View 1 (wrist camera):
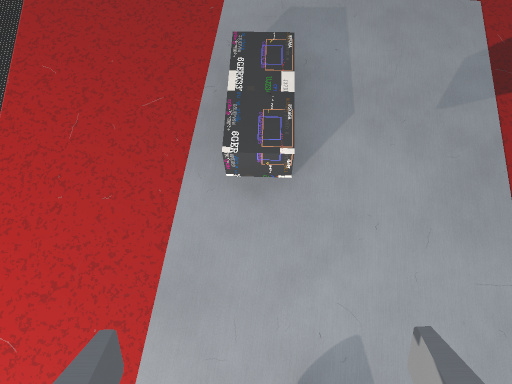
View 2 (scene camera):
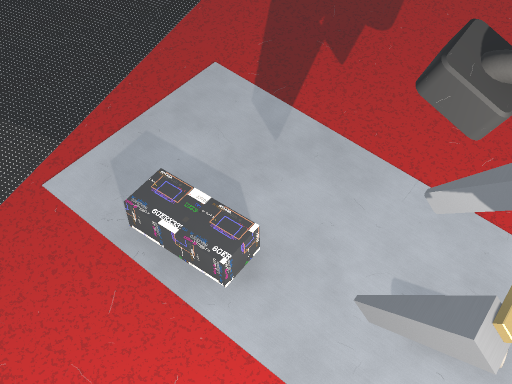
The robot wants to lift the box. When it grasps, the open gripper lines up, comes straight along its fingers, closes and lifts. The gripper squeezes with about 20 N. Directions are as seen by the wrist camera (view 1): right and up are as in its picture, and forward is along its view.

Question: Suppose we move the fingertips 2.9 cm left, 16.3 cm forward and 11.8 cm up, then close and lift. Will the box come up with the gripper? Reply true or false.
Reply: false

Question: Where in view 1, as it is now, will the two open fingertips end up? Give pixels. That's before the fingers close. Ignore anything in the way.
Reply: [157, 96] and [282, 93]

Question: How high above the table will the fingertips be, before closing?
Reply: 1.5 cm
